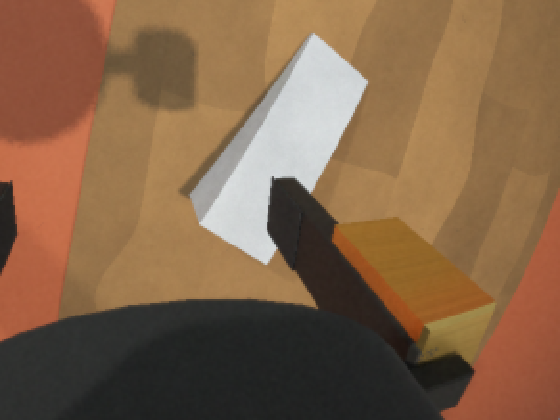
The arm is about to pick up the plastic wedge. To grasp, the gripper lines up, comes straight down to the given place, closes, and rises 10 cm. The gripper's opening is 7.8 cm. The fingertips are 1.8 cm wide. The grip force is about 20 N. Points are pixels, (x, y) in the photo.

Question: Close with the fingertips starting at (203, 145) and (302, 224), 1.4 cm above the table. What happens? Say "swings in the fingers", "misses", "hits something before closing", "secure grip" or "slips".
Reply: secure grip
